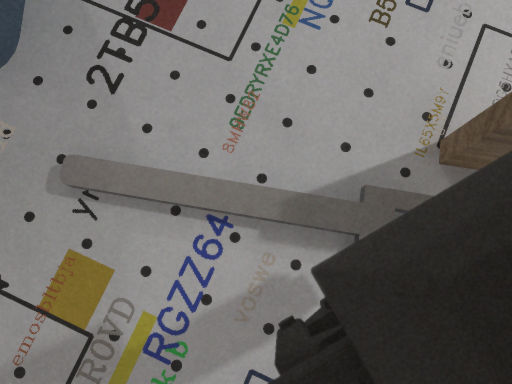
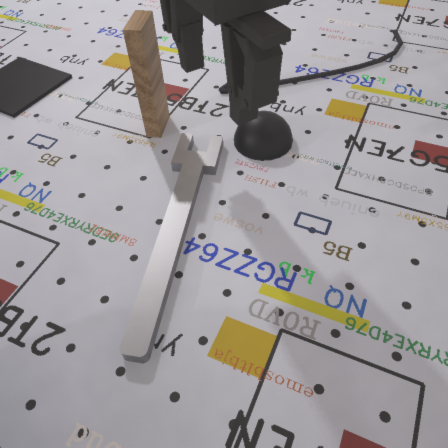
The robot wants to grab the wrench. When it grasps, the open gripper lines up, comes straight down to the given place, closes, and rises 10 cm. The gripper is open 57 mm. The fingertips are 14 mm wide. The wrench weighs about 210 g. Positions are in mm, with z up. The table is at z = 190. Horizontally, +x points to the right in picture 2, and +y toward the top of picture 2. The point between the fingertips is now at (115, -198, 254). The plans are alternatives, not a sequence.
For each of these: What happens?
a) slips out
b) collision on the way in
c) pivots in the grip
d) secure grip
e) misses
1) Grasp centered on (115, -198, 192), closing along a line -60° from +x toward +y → b
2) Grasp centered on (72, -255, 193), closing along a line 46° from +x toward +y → b
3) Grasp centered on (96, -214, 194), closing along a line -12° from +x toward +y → d
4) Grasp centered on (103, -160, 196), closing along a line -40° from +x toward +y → b
